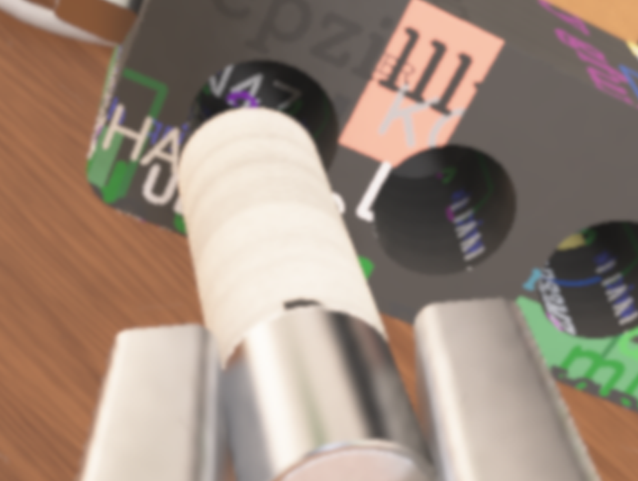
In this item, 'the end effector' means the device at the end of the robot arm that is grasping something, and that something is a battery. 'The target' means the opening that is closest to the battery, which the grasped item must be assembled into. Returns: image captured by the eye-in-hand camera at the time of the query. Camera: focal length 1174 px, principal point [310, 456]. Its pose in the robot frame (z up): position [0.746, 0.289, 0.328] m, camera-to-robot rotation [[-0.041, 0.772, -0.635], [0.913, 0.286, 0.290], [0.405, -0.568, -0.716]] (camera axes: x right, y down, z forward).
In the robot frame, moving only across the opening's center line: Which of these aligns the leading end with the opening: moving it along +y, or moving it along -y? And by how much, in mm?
1.8 mm +y
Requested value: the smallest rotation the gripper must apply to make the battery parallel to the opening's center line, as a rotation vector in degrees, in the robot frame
[2, 1, -8]
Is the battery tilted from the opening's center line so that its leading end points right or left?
Left
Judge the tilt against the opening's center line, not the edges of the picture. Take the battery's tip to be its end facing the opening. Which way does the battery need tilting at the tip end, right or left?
Right
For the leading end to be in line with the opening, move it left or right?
Right
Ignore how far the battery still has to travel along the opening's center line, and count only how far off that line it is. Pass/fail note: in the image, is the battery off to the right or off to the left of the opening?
Off to the left
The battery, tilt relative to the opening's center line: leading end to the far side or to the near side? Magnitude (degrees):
2° to the near side
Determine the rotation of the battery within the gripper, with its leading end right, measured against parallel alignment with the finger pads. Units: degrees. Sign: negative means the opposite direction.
-8
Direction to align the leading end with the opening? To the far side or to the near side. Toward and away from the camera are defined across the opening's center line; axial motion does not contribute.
Far side
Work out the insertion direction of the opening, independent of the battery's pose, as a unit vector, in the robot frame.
[-0.98, 0.00, -0.20]
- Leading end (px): [248, 173]
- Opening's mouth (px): [263, 135]
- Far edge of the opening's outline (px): [264, 204]
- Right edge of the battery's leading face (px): [317, 168]
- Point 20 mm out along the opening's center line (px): [265, 225]
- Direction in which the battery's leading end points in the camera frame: [-0.18, -0.66, 0.73]
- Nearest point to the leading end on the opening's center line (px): [264, 180]
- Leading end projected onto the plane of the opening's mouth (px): [248, 128]
